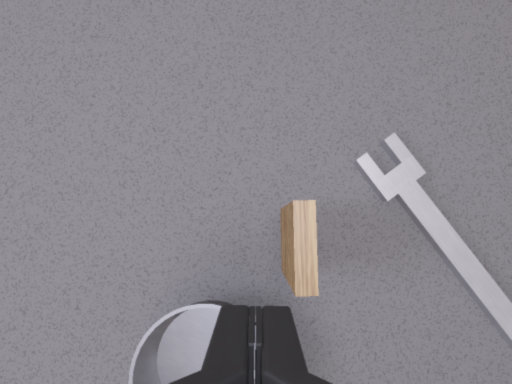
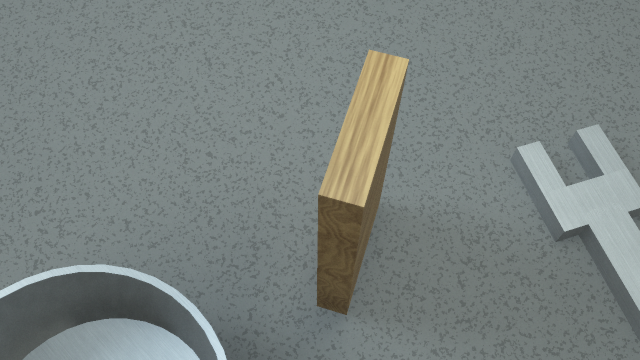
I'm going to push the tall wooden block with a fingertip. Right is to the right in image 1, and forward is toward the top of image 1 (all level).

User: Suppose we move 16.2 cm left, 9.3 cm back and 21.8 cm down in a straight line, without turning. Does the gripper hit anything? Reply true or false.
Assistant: false
